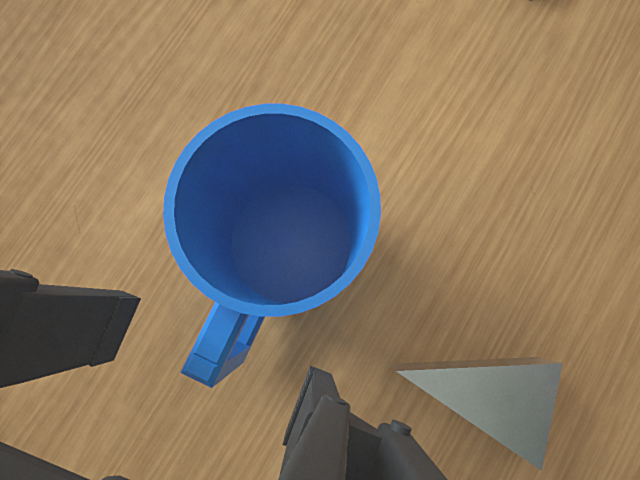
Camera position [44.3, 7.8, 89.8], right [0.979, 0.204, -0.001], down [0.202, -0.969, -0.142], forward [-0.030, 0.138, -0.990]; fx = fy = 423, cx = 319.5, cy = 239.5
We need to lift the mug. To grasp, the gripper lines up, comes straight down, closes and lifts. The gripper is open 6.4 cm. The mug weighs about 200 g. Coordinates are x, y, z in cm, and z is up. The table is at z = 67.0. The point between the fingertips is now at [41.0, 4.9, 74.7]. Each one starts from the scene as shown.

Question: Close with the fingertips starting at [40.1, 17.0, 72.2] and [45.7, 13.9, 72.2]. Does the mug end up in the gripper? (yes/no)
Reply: no

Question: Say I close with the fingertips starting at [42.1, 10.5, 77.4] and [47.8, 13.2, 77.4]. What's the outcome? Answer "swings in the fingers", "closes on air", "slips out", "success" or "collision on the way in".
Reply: closes on air

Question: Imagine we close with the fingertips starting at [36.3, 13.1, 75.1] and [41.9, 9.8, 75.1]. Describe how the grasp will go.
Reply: It's held firmly, and lifts cleanly.
